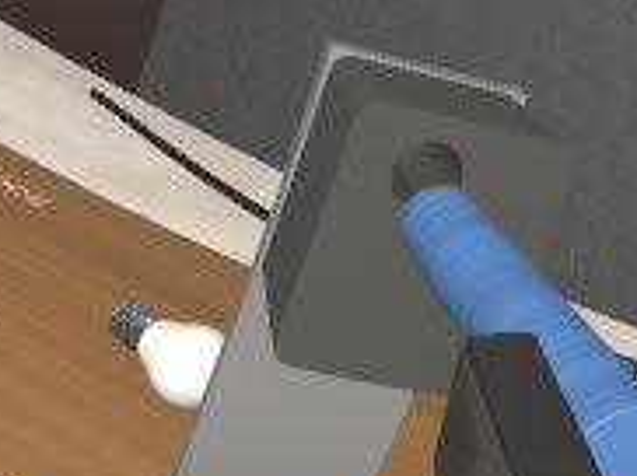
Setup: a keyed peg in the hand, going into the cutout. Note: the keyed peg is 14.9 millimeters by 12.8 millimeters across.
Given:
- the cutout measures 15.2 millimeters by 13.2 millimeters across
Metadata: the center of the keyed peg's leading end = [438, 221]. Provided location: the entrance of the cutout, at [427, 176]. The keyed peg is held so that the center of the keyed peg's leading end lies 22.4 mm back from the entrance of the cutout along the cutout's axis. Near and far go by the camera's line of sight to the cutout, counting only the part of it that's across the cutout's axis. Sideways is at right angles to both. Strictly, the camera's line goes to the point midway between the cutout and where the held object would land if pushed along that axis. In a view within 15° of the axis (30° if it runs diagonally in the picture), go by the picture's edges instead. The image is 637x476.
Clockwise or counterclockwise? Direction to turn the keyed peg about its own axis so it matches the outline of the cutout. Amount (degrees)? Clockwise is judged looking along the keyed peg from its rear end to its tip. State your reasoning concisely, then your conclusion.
Across its tip, its midline runs from [399, 221] to [476, 222]
Matched to the cutout, that would run from [401, 214] to [474, 229]
So it's rolled about 11° counterclockwise
Answer: clockwise, 11 deg
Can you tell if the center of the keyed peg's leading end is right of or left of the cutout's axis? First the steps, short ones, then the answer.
Tip at [438, 221], cutout at [427, 176]
Gap along the axis ≈ 22.4 mm
Pushed straight in, it lands at [412, 179]
Its miss has a component of 14.3 px left
Scale that way ≈ 5.63 px/mm
Offset = 14.3 / 5.63 = 2.5 mm
Answer: left
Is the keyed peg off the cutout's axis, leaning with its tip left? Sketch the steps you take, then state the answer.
Tip at [438, 221]
50 mm back along its center line: [538, 351]
If it were straight, that would be at [524, 362]
The difference has a component of 17.5 px right
At about 8.67 px/mm, that's 17.5 / 8.67 = 2.0 mm
Its rear end leans asin(2.0 / 50) = 2° that way, so its tip points left
Answer: yes
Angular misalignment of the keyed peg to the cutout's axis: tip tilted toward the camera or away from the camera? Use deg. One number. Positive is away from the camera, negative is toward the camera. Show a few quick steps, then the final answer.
Tip at [438, 221]
50 mm back along its center line: [538, 351]
If it were straight, that would be at [524, 362]
The difference has a component of 1.8 px toward the camera
At about 6.69 px/mm, that's 1.8 / 6.69 = 0.3 mm
Its rear end leans asin(0.3 / 50) = 0° that way
Answer: 0
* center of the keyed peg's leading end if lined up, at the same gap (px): [454, 218]
